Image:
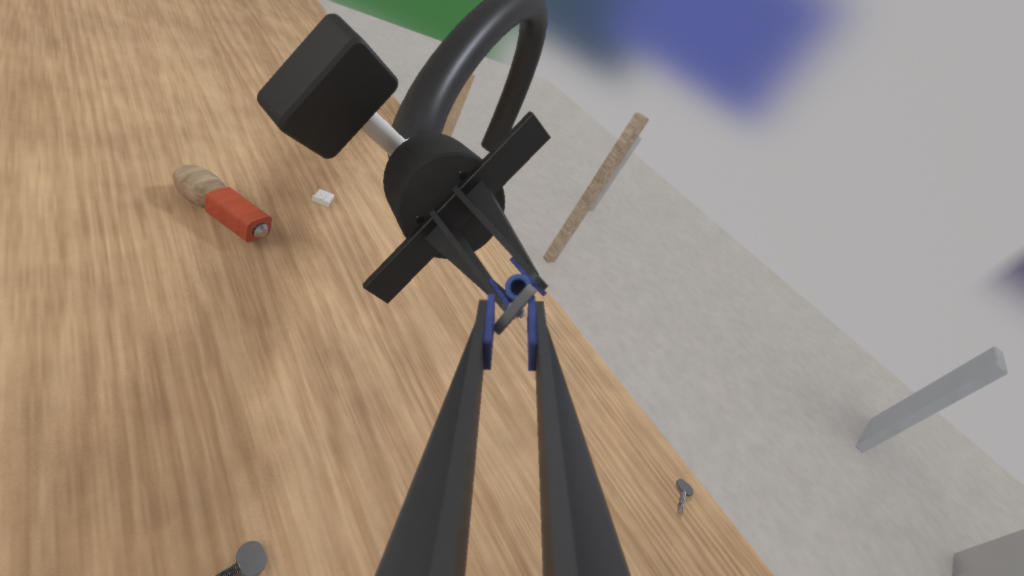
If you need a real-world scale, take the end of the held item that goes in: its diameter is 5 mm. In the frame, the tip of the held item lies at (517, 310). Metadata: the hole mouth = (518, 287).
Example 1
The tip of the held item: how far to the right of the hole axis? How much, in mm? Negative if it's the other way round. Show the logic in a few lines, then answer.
Tip at (517, 310), hole at (518, 287)
Gap along the axis ≈ 0.2 mm
Pushed straight in, it lands at (517, 310)
Its miss has a component of 0.9 px to the left
Scale that way ≈ 2.83 px/mm
Offset = 0.9 / 2.83 = 0.3 mm
Final answer: -0.3

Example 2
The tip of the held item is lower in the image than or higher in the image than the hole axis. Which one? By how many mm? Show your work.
Tip at (517, 310), hole at (518, 287)
Gap along the axis ≈ 0.2 mm
Pushed straight in, it lands at (517, 310)
Its miss has a component of 23.6 px toward the bottom of the picture
Scale that way ≈ 2.83 px/mm
Offset = 23.6 / 2.83 = 8.3 mm
Final answer: lower, 8.3 mm

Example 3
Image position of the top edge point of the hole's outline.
(518, 279)

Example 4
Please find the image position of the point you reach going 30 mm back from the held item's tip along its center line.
(514, 309)

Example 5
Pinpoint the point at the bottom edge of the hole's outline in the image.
(518, 295)

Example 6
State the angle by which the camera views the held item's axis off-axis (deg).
2°

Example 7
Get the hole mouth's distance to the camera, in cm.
15.3 cm

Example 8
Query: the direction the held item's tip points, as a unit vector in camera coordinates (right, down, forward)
[0.03, 0.05, 1.00]

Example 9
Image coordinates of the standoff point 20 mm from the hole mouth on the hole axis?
(516, 282)

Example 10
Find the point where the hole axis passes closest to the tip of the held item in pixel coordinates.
(518, 287)

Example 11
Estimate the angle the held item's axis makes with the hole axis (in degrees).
0°
